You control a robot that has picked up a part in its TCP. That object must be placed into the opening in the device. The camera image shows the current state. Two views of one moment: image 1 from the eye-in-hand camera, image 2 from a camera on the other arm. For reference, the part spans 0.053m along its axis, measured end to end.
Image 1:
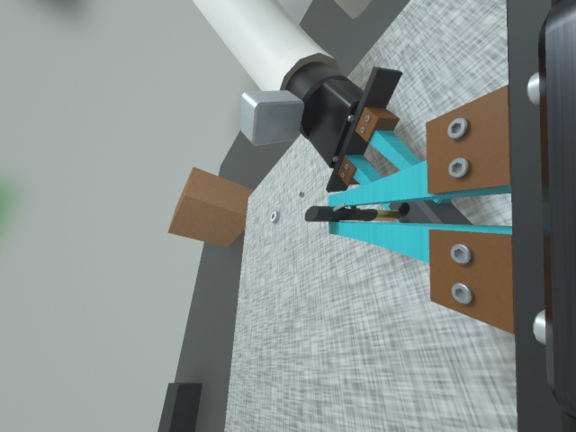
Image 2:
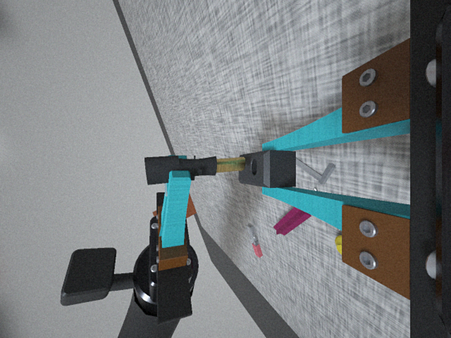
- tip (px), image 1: (395, 215)
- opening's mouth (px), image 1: (403, 210)
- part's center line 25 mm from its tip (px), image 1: (358, 214)
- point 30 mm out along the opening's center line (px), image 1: (357, 211)
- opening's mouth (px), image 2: (253, 167)
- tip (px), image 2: (243, 163)
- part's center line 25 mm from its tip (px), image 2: (202, 167)
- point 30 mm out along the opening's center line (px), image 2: (204, 166)
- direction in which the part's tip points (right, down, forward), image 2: [0.93, -0.08, 0.35]
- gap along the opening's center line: 6 mm
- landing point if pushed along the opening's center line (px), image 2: (251, 163)
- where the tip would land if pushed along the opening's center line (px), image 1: (403, 215)
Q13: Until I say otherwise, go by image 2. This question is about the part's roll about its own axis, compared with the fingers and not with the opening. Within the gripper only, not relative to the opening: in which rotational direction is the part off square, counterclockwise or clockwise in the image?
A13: Counterclockwise
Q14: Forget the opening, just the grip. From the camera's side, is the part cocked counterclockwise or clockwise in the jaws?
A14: counterclockwise
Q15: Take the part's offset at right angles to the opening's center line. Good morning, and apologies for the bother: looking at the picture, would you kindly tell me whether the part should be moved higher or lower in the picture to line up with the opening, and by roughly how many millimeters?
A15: Lower, by 2 mm
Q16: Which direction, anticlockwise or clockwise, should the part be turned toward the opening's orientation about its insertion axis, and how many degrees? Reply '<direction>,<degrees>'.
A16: anticlockwise,28.0
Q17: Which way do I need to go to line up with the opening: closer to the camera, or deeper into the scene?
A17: Closer to the camera.
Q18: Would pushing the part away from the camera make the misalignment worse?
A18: Yes
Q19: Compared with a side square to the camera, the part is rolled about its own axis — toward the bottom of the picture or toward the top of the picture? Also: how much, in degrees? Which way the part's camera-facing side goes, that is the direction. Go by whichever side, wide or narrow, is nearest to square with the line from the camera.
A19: Hard to tell from this view: probably between 20.0° down and 52.0° down. A closer look or another angle would help.
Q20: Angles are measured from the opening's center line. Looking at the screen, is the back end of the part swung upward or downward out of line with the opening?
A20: downward
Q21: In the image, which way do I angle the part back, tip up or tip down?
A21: Tip down
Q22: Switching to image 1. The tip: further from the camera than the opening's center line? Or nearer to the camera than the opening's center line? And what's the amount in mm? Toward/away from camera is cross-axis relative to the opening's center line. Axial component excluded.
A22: 0 mm
